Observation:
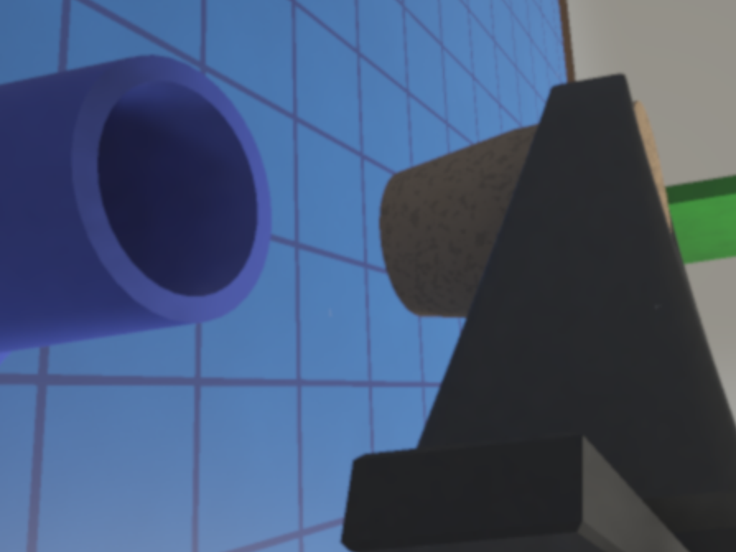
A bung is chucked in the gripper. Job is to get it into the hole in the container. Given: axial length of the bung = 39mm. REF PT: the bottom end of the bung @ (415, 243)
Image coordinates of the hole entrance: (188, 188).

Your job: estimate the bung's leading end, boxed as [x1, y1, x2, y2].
[378, 171, 445, 316]
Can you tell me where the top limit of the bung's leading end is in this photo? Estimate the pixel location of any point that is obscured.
(401, 171)
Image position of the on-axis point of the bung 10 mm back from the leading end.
(475, 233)
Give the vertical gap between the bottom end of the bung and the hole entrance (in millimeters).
23 mm
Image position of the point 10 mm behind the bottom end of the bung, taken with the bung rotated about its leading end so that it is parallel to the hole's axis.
(475, 233)
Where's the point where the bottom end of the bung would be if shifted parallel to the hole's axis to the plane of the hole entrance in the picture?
(282, 264)
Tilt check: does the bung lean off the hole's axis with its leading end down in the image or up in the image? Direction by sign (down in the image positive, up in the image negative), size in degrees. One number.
0
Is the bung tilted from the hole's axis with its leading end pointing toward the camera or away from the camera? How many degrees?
0°
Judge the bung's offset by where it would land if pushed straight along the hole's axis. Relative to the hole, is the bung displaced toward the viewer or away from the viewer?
Away from the viewer
